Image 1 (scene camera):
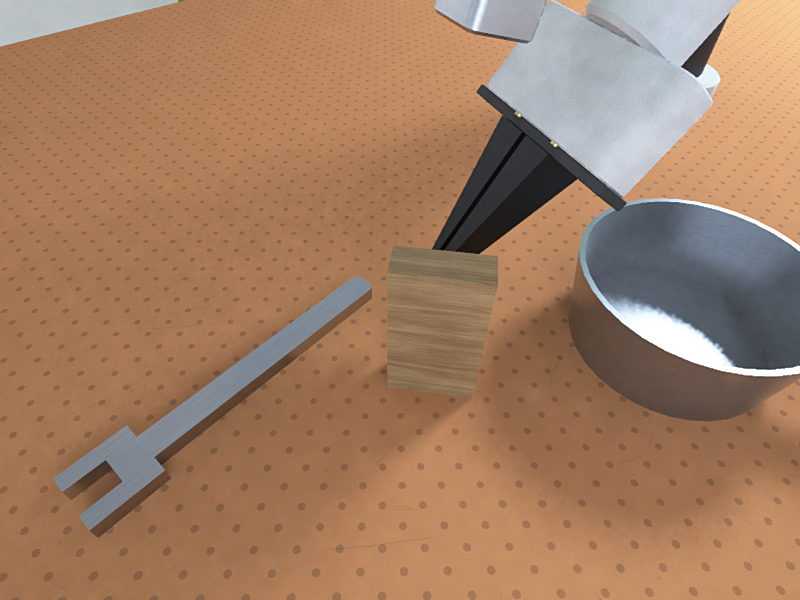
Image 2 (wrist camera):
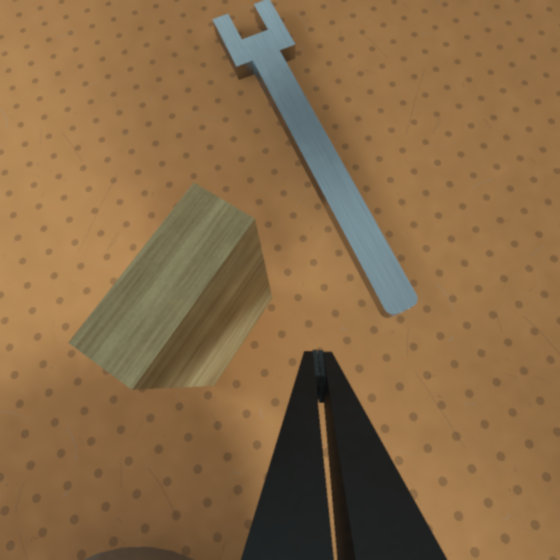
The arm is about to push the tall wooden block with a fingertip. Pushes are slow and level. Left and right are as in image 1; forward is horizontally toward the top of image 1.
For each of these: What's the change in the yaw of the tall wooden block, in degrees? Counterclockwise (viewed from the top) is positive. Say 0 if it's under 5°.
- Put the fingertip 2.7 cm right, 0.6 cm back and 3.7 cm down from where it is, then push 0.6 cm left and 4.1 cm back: -23
